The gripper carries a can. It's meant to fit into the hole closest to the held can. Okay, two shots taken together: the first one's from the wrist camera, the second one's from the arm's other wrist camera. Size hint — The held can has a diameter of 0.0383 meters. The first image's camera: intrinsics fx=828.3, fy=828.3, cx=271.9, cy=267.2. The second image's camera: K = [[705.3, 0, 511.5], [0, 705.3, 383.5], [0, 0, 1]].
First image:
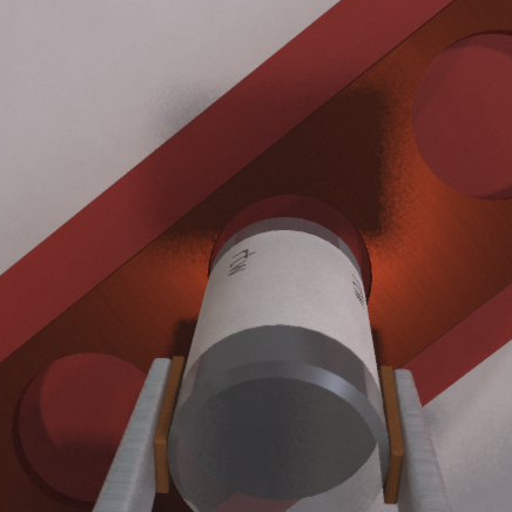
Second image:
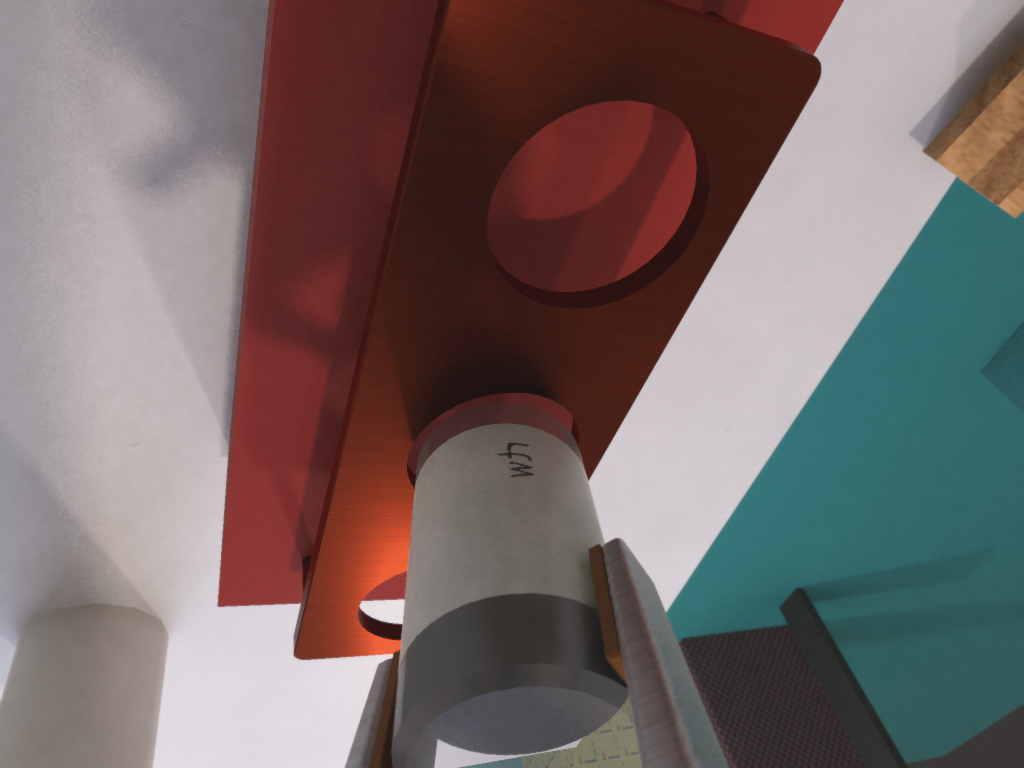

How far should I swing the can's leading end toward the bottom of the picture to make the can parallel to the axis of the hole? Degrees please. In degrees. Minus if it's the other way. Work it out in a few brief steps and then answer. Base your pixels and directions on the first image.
Leading end at (285, 286)
50 mm back along its center line: (280, 392)
If it were straight, that would be at (285, 316)
The difference has a component of 78.7 px toward the bottom of the picture
At about 5.12 px/mm, that's 78.7 / 5.12 = 15.4 mm
Its rear end leans asin(15.4 / 50) = 18° that way, so its leading end points toward the top of the picture
Final answer: 18
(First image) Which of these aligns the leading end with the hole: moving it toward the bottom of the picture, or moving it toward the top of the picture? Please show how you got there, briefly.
Leading end at (285, 286), hole at (289, 277)
Gap along the axis ≈ 5.4 mm
Pushed straight in, it lands at (285, 283)
Its miss has a component of 6.4 px toward the bottom of the picture
Scale that way ≈ 3.87 px/mm
Offset = 6.4 / 3.87 = 1.7 mm
Final answer: Up
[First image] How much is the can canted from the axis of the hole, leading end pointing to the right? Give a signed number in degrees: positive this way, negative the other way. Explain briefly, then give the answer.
Leading end at (285, 286)
50 mm back along its center line: (280, 392)
If it were straight, that would be at (285, 316)
The difference has a component of 4.5 px to the left
At about 5.19 px/mm, that's 4.5 / 5.19 = 0.9 mm
Its rear end leans asin(0.9 / 50) = 1° that way, so its leading end points to the right
Final answer: 1
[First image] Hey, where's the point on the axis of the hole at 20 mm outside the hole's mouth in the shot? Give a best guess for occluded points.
(290, 286)
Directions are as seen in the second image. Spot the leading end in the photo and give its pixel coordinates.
(499, 468)
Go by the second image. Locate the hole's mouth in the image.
(495, 456)
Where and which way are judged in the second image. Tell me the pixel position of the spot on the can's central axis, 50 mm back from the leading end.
(514, 639)
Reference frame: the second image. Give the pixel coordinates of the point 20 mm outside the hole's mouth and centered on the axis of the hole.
(514, 524)
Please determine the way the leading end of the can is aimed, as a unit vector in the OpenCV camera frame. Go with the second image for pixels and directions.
[-0.07, -0.48, 0.87]
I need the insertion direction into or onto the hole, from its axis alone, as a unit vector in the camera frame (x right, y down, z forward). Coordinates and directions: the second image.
[-0.23, -0.68, 0.70]
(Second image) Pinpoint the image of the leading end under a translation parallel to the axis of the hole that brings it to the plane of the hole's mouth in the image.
(494, 451)
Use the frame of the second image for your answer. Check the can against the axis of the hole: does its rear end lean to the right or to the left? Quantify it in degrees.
Left, 6°
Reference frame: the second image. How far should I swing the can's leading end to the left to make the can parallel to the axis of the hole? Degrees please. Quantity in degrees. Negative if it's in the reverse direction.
6
